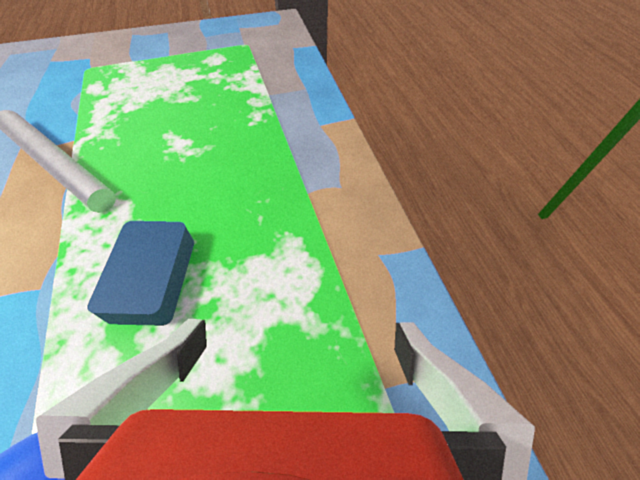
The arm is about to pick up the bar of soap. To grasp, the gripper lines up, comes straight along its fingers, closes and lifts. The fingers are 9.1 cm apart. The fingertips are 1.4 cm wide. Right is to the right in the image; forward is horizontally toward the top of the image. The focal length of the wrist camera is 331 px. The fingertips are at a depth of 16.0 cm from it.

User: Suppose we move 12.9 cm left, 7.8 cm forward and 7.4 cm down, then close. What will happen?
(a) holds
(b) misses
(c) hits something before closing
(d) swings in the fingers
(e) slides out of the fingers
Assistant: a

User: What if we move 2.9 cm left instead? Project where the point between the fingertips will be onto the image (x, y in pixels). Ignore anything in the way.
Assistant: [241, 334]

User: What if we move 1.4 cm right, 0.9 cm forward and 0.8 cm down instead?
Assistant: [328, 322]

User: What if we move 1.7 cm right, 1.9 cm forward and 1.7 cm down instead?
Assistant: [333, 311]

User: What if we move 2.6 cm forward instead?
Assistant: [302, 285]

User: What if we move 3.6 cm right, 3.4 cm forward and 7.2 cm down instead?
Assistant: [356, 319]

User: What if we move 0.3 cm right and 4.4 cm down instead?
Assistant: [309, 358]

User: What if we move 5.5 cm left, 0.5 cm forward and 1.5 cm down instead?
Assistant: [198, 334]

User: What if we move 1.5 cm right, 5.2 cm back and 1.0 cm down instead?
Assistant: [332, 463]
